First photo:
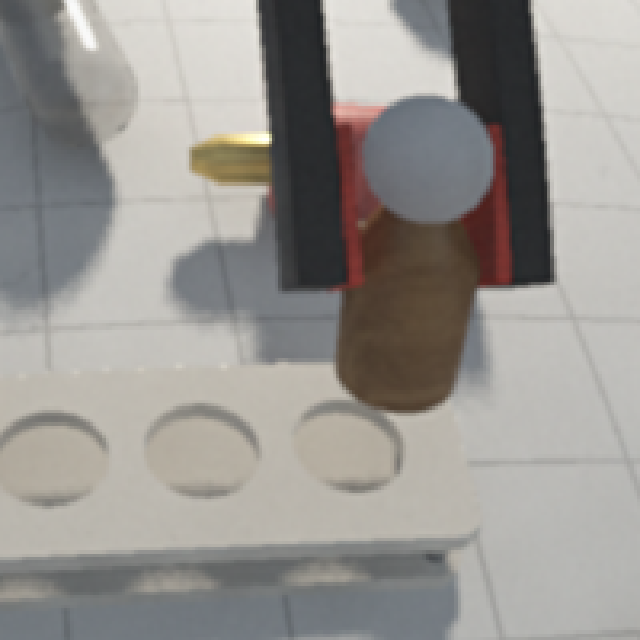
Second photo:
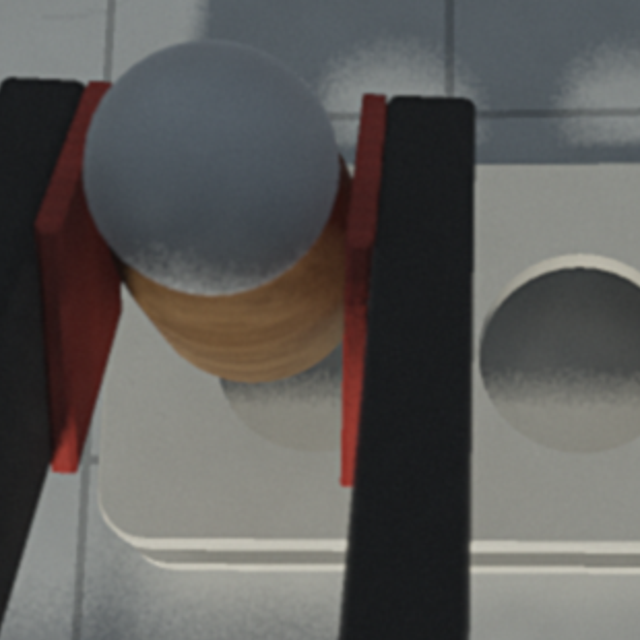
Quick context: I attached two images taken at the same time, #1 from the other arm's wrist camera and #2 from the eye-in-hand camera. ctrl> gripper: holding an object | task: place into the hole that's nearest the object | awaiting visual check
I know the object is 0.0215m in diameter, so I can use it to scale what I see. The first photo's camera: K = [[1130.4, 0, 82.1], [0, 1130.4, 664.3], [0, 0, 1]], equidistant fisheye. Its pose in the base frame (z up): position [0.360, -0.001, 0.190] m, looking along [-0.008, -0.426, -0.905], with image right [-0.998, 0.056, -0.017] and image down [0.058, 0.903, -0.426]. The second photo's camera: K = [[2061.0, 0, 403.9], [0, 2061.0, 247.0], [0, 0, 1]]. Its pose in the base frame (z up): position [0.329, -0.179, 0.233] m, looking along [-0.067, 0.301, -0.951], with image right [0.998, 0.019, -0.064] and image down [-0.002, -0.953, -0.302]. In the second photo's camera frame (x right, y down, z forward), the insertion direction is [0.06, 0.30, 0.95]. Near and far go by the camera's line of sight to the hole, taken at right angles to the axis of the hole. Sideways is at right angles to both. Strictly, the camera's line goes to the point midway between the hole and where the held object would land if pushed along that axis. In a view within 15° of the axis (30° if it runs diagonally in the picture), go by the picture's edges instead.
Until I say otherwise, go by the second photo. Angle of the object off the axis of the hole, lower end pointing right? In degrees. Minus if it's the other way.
-1

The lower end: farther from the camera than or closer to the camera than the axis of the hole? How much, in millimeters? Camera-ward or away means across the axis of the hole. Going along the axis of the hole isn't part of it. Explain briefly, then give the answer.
The second photo: lower end at [255, 273], hole at [317, 352]
The first photo: lower end at [395, 371], hole at [349, 444]
Let g be the gap along the axis, d the offset away from the second photo's camera, and s the offset to the right in the second photo
s ≈ -2.6 mm
In the second photo it looks 9.4 mm out along the axis: 0.27 g + 0.96 d + 0.02 s = 9.4
In the first photo it looks 14.6 mm out along the axis: 0.62 g - 0.52 d - 0.59 s = 14.6
Solving: g = 23.7 mm, d = 3.2 mm
Answer: Farther, 3.2 mm

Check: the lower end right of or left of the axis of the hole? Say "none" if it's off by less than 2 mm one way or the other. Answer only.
Left

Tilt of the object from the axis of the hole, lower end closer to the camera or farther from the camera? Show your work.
If it were straight, the object would be seen about 19° from end-on
It's seen about 11° from end-on
Its top leans 19 - 11 = 8° closer to the camera, so its lower end points farther from the camera
Answer: Farther
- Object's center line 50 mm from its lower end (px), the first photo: [432, 124]
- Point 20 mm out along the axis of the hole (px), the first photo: [369, 377]
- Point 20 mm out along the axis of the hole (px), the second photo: [296, 300]
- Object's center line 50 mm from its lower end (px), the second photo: [204, 148]
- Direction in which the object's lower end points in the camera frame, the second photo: [0.00, 0.19, 0.98]
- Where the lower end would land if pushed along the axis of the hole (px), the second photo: [284, 336]
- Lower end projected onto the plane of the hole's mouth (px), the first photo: [369, 451]

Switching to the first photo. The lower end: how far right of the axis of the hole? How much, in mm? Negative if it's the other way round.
4.0

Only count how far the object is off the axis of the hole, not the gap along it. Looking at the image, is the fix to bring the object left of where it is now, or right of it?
The fix is to bring it left.
